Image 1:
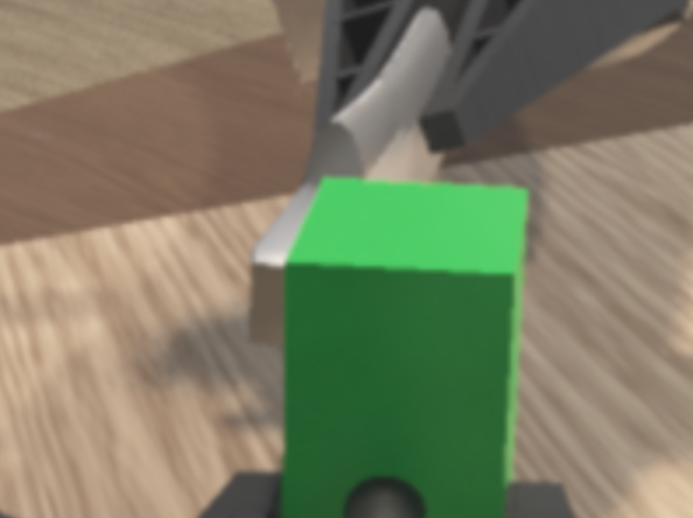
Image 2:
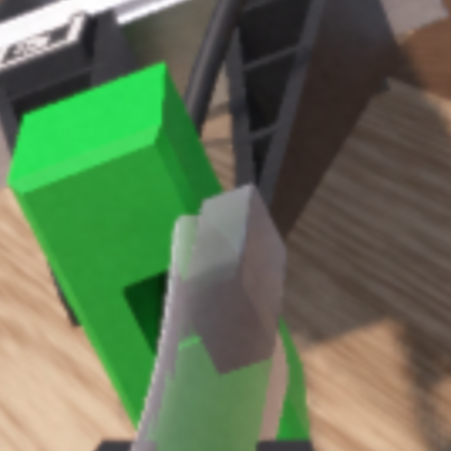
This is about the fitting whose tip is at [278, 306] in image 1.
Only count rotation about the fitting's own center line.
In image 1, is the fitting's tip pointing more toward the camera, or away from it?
toward
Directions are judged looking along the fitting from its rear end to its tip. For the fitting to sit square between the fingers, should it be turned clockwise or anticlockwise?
clockwise
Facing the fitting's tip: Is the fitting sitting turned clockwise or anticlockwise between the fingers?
clockwise
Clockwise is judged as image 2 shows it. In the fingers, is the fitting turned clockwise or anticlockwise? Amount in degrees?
anticlockwise, 23.2°
